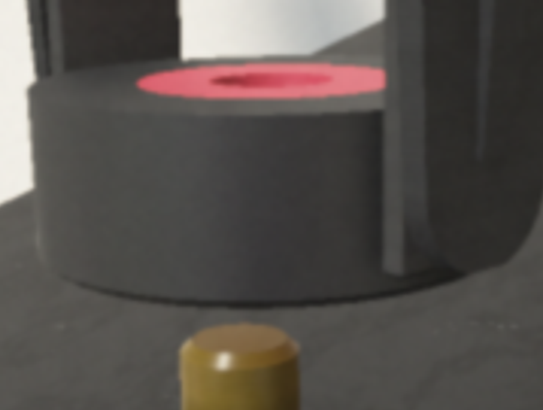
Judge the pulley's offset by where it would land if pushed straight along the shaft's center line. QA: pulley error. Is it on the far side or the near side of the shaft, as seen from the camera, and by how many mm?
Far side, 2.8 mm
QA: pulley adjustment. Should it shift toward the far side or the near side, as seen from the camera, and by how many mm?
Near side, 2.8 mm
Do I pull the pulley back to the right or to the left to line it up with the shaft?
left
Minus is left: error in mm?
3.1 mm
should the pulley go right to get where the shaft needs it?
no
